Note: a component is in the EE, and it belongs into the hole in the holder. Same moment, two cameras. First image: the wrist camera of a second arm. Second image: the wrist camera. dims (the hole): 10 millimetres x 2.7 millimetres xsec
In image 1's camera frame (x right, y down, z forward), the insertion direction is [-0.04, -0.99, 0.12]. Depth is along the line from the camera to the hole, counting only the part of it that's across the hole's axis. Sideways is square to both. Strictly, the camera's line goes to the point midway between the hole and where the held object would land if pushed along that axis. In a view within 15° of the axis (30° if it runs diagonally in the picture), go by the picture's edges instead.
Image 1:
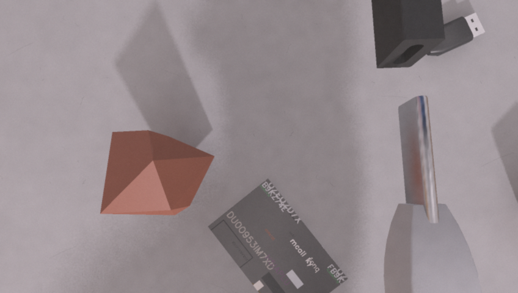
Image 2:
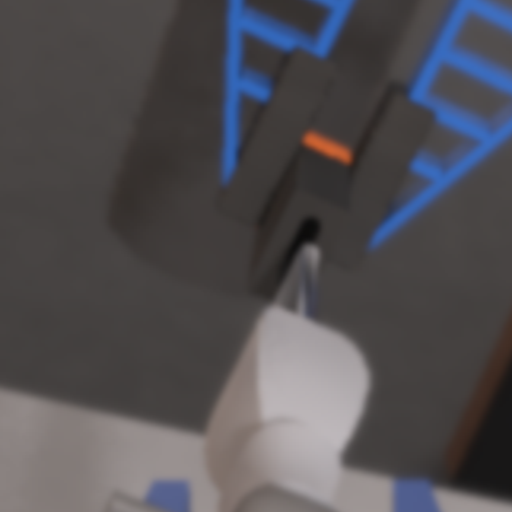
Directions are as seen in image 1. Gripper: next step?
It's lined up and straight, so slide it straight in.
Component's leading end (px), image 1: (411, 101)
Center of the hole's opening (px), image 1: (407, 54)
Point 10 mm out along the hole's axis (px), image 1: (411, 105)
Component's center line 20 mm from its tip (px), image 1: (421, 208)
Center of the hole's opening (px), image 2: (297, 252)
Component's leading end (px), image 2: (295, 279)
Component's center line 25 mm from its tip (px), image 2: (288, 367)
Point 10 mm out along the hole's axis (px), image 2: (295, 281)
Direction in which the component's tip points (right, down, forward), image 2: [0.00, -0.40, 0.92]
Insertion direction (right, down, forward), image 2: [0.00, -0.40, 0.92]
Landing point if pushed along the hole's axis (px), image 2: (298, 252)
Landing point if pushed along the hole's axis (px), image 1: (407, 54)
